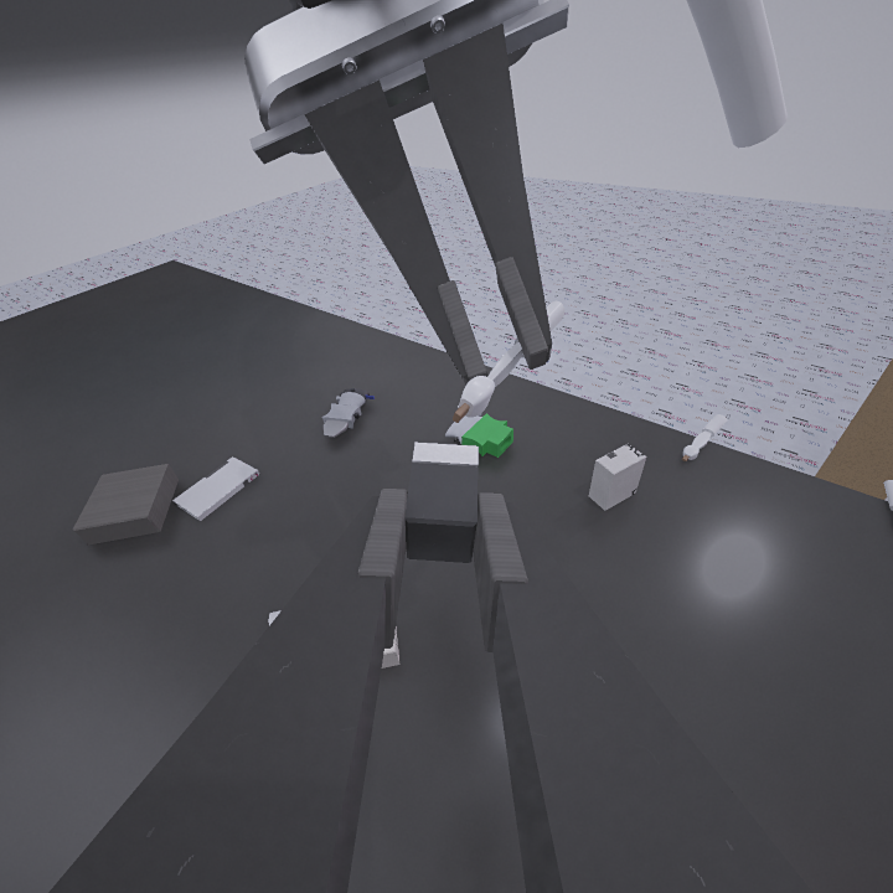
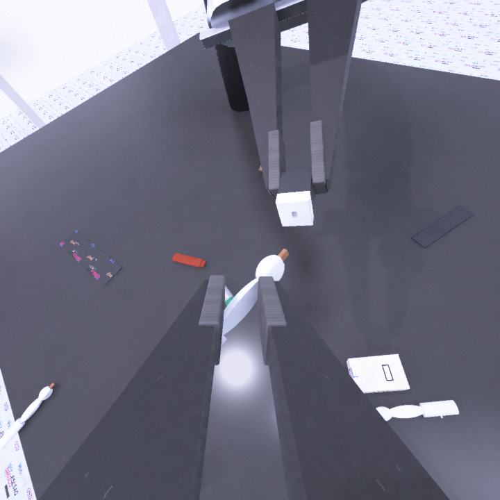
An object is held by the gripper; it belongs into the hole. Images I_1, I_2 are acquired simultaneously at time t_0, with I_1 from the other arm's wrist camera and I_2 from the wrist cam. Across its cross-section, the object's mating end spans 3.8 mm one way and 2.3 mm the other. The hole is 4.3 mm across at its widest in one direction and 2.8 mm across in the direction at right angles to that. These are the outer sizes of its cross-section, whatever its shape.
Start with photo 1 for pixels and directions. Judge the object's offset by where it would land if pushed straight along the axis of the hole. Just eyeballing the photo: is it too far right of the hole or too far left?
It's too far right.
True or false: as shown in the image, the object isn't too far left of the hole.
True
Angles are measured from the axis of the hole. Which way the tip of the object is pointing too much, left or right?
It points too much to the left.
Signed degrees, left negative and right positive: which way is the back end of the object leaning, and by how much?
+30°
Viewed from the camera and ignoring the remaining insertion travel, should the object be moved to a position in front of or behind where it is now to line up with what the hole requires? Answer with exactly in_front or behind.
in_front
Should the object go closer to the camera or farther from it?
Closer
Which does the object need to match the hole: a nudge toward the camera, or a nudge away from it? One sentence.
It needs a nudge toward the camera.
